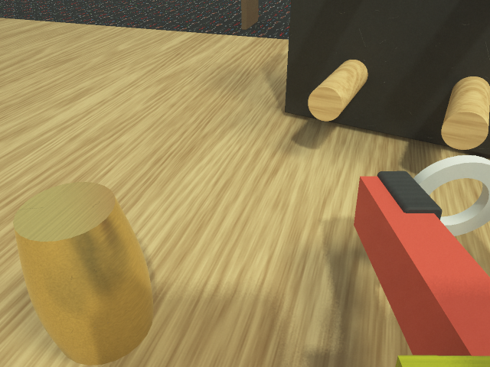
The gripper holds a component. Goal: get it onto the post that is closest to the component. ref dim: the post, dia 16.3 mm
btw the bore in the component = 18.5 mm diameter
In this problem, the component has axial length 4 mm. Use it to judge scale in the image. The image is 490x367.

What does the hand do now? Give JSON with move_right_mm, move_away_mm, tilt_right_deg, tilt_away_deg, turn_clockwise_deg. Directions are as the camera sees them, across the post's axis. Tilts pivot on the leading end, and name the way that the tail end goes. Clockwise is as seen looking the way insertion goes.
{"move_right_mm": 0.8, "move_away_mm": -0.4, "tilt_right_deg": -27, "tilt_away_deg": -7, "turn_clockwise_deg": 0}
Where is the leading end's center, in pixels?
(450, 194)
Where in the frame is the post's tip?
(464, 131)
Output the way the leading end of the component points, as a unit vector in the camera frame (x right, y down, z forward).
[0.02, -0.61, 0.79]
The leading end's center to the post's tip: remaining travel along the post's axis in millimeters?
47.7 mm
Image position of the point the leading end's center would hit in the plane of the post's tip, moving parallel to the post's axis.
(461, 132)
